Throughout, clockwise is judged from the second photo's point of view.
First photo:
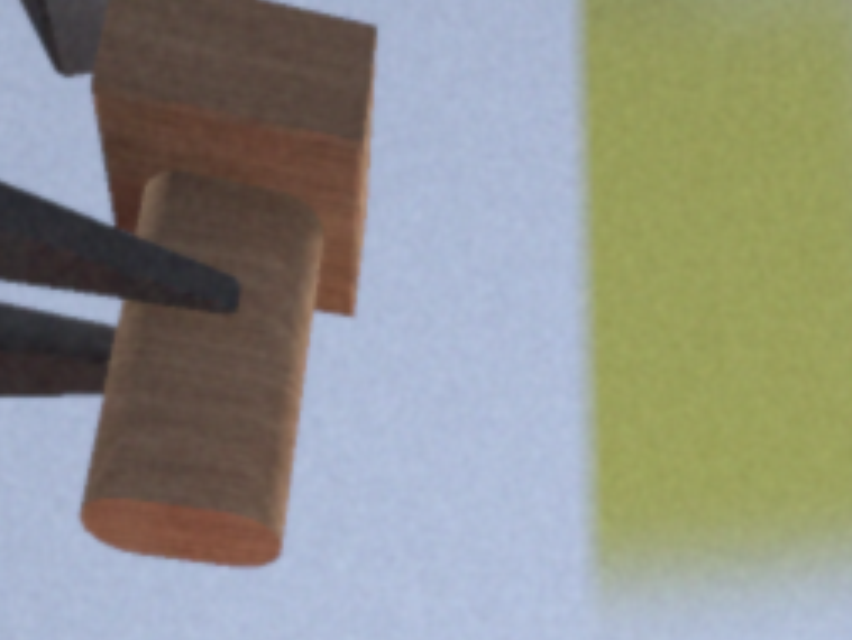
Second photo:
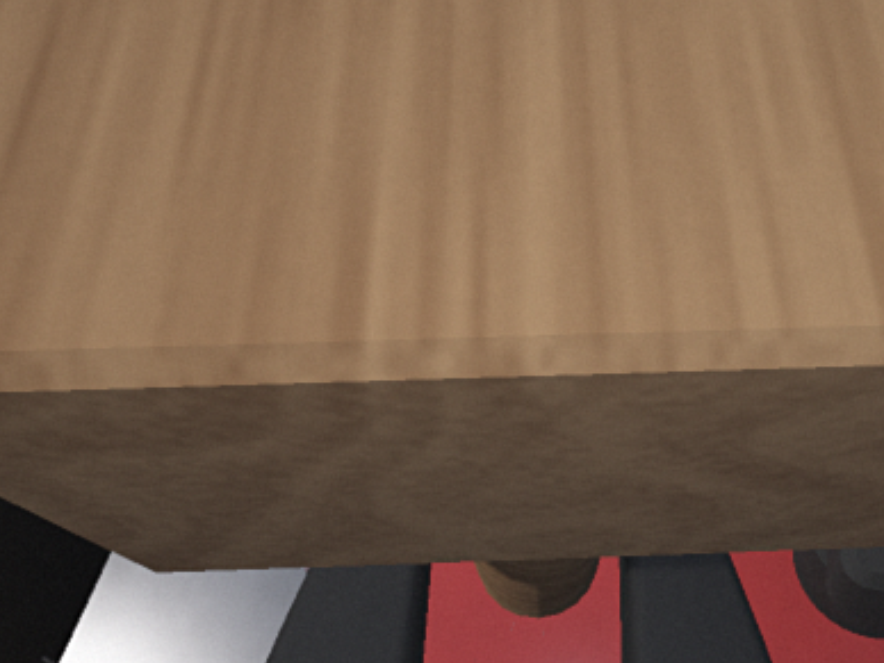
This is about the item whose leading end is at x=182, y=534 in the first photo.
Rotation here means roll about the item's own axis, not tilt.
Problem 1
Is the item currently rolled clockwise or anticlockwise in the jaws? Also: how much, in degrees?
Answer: Anticlockwise, 3 degrees
